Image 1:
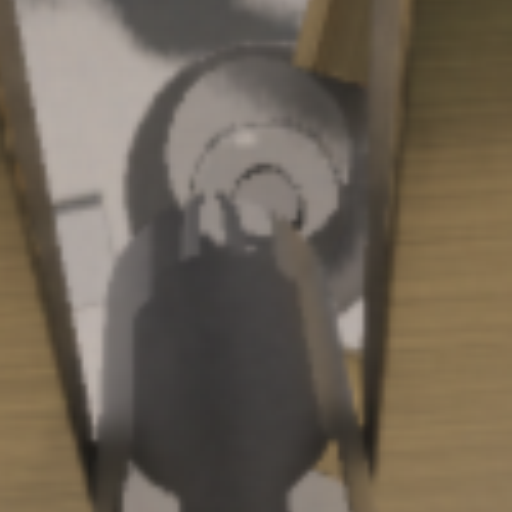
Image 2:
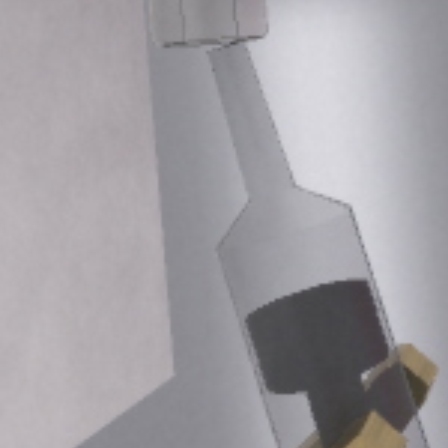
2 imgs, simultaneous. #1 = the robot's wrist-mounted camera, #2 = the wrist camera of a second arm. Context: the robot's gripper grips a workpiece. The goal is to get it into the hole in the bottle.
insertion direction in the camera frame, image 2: [-0.08, -1.00, -0.02]
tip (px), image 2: (225, 46)
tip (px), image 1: (211, 219)
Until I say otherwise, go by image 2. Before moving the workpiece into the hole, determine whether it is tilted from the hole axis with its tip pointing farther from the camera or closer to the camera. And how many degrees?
6 degrees farther
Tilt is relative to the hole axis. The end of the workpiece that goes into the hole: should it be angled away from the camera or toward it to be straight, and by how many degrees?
Toward the camera, 6°
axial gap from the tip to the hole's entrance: 0.7 mm
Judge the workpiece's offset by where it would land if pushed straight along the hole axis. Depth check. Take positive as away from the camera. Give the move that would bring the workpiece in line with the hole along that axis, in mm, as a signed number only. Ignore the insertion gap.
-3.2
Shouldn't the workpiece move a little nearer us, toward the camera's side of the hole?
Yes
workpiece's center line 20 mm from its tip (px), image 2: (294, 263)
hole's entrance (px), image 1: (267, 212)
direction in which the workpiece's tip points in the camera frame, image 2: [-0.30, -0.95, 0.08]
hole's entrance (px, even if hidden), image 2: (210, 41)
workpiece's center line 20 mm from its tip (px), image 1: (220, 336)
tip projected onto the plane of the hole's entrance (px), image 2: (225, 38)
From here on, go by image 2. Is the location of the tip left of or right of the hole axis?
right
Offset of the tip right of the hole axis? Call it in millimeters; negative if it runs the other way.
1.3
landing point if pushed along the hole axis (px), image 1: (211, 218)
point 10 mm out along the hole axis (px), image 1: (269, 222)
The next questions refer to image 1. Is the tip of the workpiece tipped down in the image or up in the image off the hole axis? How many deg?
14 degrees up
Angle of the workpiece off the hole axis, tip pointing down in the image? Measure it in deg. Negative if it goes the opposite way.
-14
